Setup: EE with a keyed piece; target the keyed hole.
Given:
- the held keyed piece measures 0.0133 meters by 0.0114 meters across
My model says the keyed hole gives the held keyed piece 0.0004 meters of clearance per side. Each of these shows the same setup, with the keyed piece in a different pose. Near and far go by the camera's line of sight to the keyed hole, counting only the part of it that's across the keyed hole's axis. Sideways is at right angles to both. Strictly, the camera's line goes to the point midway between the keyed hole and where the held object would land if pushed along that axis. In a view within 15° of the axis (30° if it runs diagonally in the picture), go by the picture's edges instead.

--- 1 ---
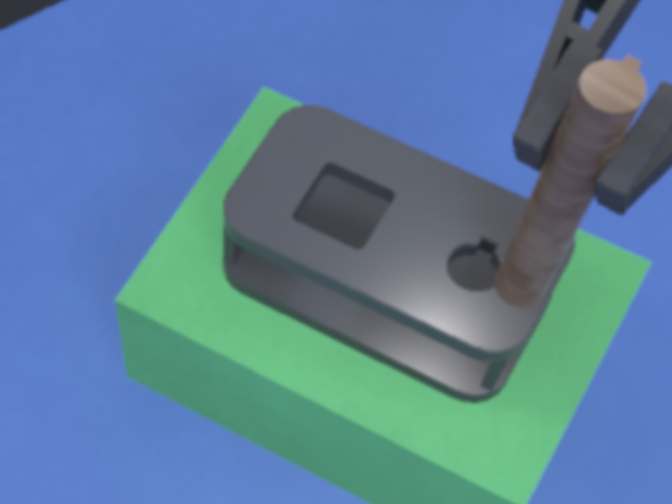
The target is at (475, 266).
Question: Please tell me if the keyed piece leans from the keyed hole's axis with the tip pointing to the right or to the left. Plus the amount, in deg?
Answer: 1° left
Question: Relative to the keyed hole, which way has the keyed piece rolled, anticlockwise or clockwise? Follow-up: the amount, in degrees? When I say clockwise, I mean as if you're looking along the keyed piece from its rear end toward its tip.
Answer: 8° clockwise
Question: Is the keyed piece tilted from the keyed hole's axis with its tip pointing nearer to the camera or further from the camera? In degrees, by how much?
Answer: 0°
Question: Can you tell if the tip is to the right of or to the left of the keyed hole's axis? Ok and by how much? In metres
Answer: 0.0107 m right

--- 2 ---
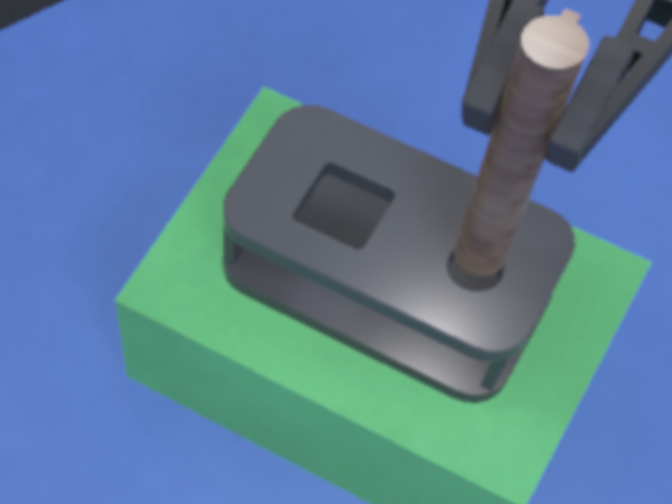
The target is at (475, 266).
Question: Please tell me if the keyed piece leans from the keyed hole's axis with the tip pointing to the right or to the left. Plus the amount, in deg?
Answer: 0°
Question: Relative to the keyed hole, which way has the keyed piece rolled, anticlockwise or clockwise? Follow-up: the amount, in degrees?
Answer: 0°
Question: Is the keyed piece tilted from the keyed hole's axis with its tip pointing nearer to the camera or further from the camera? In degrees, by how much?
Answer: 0°
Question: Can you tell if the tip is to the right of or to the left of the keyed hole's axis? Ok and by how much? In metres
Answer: 0.0000 m

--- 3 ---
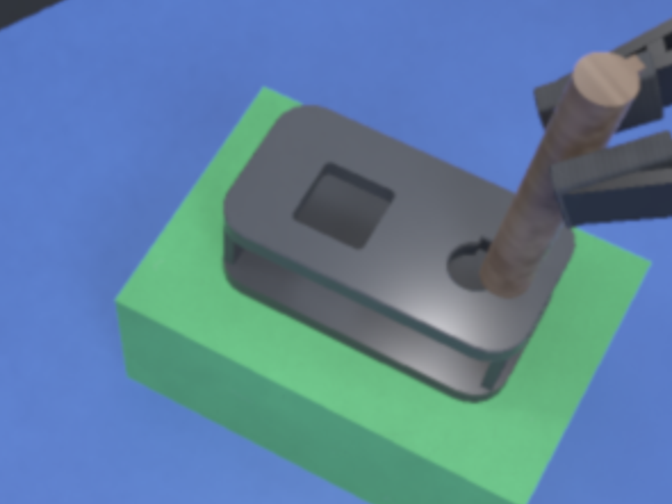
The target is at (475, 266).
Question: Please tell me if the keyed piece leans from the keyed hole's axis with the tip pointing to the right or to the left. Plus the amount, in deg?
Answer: 3° left
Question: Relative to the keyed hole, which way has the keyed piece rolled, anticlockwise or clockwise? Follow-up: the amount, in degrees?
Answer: 28° clockwise
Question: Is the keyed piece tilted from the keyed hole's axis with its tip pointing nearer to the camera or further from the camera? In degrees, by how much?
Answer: 0°
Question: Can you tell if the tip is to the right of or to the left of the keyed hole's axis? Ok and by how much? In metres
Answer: 0.0069 m right

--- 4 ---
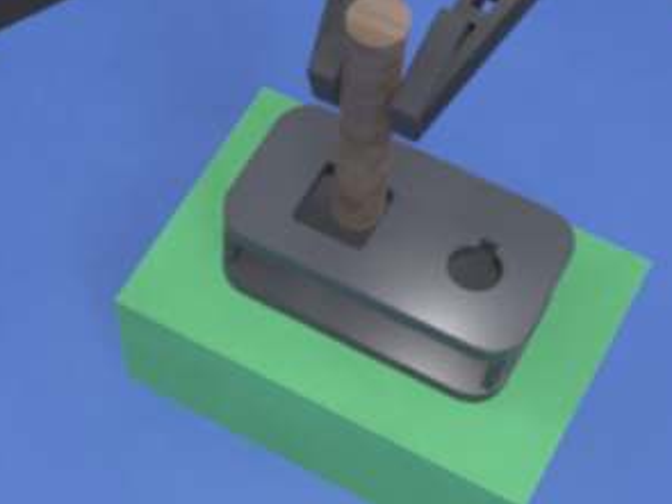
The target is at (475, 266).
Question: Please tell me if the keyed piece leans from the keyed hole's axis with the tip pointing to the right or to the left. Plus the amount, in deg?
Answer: 1° right
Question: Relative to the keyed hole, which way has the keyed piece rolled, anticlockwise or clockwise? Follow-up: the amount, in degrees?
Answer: 0°
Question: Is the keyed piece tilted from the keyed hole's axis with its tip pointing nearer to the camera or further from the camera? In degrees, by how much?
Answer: 6° further
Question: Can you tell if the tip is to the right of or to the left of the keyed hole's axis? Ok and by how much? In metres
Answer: 0.0289 m left

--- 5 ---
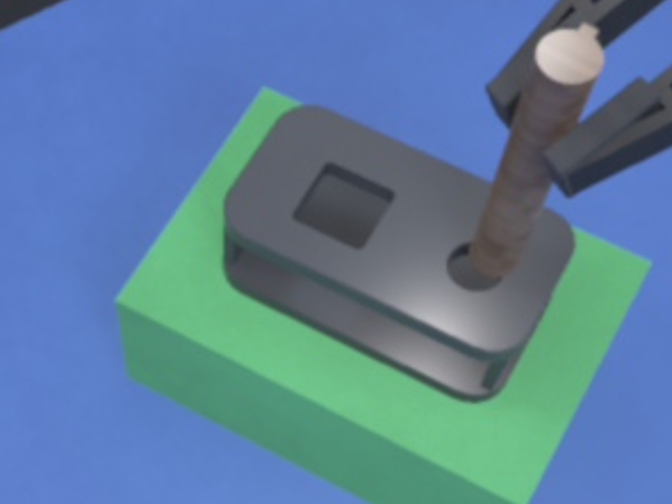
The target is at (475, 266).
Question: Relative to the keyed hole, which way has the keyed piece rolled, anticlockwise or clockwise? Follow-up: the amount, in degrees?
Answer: 5° clockwise
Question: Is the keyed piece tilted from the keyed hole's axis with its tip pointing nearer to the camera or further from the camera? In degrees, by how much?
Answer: 2° further
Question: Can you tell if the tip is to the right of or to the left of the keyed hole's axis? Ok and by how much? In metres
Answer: 0.0031 m right

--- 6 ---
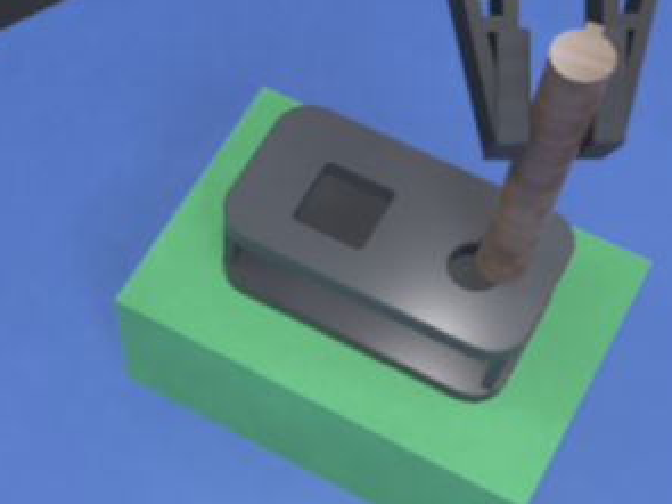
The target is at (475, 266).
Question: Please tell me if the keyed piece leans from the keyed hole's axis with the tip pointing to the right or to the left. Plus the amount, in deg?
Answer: 0°
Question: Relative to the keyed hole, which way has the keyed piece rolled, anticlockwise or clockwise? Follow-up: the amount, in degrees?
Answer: 6° anticlockwise
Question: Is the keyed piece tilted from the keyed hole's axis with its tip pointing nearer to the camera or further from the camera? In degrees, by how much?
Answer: 0°
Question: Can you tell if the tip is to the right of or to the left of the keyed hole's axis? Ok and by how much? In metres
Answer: 0.0052 m right

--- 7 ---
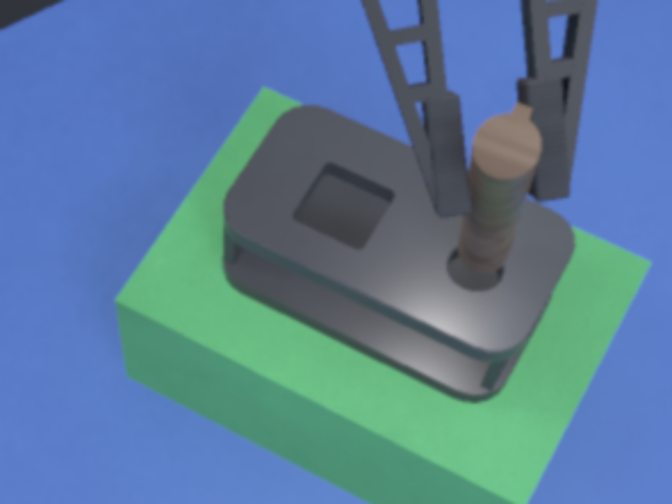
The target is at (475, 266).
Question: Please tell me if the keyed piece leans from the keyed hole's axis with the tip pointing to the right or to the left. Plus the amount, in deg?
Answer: 2° right
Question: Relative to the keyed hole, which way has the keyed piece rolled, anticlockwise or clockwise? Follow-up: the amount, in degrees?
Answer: 4° anticlockwise
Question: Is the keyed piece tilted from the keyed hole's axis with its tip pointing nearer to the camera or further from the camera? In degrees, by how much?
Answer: 20° further
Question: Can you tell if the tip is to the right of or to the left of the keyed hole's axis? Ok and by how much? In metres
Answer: 0.0004 m right

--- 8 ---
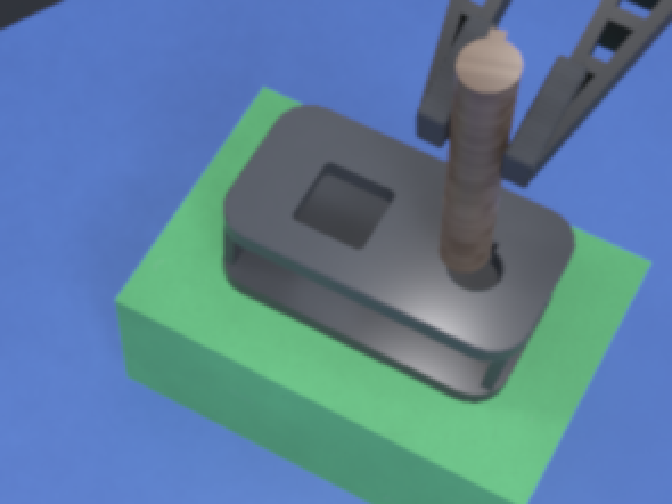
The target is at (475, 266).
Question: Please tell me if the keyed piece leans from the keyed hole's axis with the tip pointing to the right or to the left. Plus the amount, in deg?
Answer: 5° right
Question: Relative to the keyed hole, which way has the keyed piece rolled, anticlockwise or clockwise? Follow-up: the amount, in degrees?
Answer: 13° anticlockwise
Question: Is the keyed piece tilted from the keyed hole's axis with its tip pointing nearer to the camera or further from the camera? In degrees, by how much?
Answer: 6° further
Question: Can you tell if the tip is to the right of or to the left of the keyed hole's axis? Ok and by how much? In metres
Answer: 0.0034 m left
